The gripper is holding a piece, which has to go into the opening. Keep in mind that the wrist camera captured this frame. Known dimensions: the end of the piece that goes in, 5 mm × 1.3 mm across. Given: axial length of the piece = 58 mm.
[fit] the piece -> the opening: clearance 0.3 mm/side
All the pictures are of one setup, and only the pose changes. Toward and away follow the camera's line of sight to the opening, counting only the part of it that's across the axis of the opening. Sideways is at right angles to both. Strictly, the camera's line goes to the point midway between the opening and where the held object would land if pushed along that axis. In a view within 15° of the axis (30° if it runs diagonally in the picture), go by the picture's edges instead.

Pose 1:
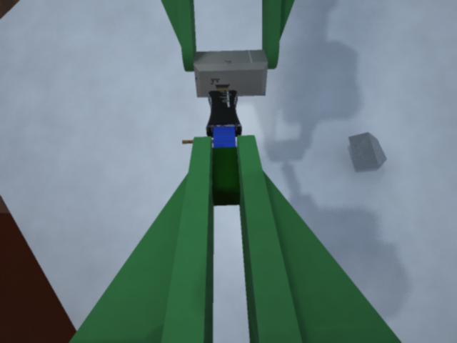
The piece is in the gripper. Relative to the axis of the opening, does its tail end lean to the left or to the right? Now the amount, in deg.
0 degrees

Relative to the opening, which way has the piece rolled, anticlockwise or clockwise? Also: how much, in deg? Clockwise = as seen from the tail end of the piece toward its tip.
0 degrees

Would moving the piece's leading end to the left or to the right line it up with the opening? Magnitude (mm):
0.0 mm
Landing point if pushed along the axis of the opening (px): (222, 87)

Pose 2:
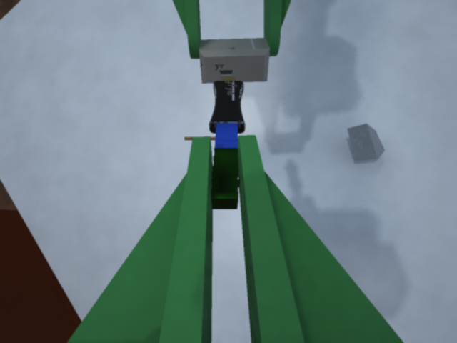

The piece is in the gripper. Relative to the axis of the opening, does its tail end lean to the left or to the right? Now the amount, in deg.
3 degrees left

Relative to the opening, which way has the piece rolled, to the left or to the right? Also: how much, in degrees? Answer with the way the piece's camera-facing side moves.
0 degrees

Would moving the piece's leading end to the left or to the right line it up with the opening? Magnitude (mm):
0.8 mm left
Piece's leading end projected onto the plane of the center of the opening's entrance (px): (227, 66)

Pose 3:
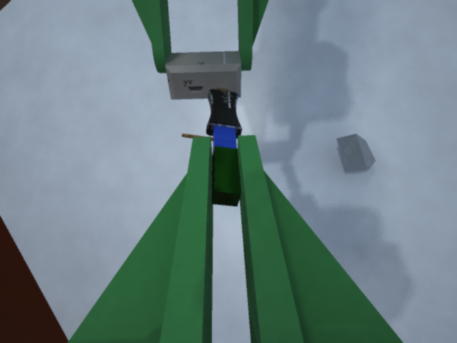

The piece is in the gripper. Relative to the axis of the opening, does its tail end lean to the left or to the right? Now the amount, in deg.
0 degrees

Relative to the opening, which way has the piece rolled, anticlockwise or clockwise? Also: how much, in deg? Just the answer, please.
11 degrees clockwise

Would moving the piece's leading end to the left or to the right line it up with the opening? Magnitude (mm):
10.6 mm left
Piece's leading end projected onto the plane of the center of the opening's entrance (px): (222, 89)

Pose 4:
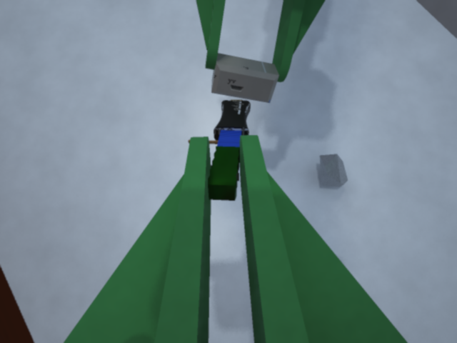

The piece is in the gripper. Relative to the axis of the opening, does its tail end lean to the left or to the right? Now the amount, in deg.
6 degrees left

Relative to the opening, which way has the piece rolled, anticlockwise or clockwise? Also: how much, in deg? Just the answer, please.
13 degrees anticlockwise

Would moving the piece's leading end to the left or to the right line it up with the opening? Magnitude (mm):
0.7 mm right
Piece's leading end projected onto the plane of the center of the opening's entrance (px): (234, 83)

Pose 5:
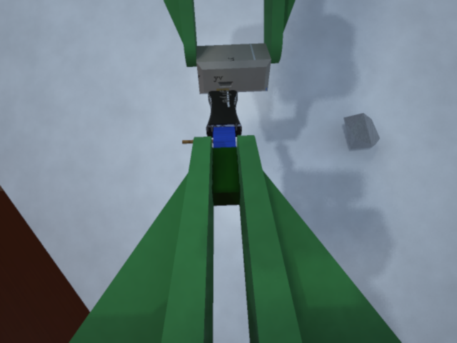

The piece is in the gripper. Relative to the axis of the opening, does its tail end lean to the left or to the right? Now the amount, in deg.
2 degrees left

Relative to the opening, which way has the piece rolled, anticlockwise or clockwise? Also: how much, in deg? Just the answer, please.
0 degrees

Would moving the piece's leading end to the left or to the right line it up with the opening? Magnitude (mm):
1.4 mm right
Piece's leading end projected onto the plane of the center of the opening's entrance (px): (222, 85)

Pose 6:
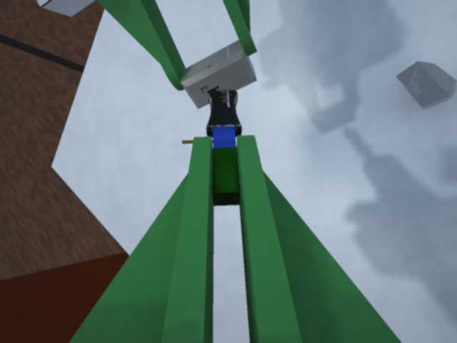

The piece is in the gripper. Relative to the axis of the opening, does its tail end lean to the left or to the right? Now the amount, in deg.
0 degrees

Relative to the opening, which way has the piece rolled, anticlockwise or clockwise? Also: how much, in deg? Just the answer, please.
26 degrees clockwise

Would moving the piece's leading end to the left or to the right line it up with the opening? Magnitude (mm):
3.8 mm left
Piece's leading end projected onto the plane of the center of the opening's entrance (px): (222, 83)

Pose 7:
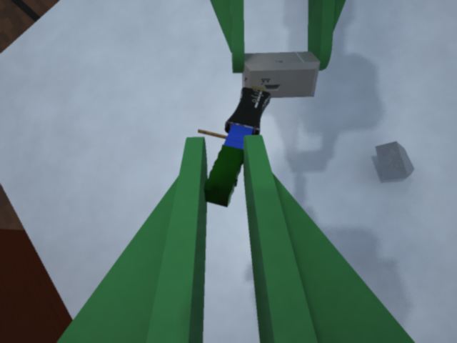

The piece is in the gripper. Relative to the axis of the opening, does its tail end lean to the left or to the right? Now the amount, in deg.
17 degrees left

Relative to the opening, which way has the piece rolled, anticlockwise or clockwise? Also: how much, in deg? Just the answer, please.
7 degrees clockwise

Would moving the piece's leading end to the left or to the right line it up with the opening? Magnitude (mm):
5.3 mm right
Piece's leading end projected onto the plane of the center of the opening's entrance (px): (257, 87)

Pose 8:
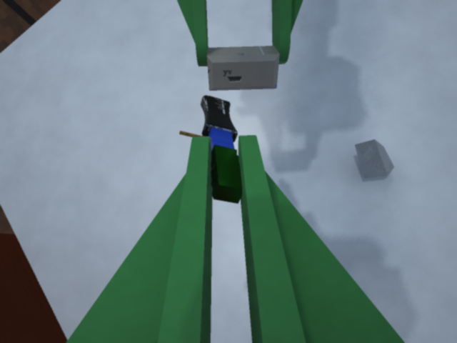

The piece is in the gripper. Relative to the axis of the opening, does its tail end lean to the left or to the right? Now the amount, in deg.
4 degrees right

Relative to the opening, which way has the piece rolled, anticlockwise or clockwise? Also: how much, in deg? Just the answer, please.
20 degrees clockwise

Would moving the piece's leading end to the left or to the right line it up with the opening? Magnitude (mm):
8.6 mm right
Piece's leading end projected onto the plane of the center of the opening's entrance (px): (214, 92)
